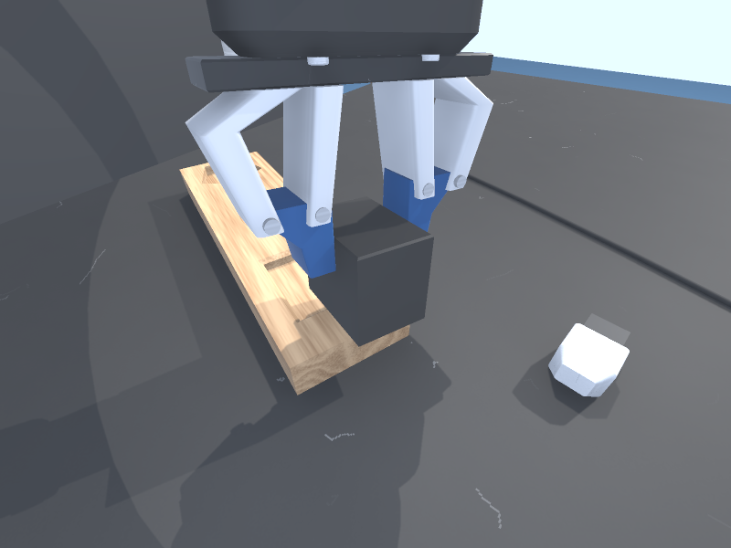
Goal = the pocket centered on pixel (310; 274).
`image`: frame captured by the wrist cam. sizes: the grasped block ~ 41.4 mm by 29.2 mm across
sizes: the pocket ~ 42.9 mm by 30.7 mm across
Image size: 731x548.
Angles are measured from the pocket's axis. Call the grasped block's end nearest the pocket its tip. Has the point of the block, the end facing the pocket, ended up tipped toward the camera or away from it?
Toward the camera
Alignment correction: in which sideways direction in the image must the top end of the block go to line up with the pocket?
Left
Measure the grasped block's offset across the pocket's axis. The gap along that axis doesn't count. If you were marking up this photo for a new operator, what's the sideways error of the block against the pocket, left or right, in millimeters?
Right, 21.5 mm
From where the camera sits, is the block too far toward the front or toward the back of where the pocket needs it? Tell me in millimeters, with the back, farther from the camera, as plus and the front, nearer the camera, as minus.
-26.4 mm
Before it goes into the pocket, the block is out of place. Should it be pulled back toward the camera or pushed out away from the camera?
Pushed out
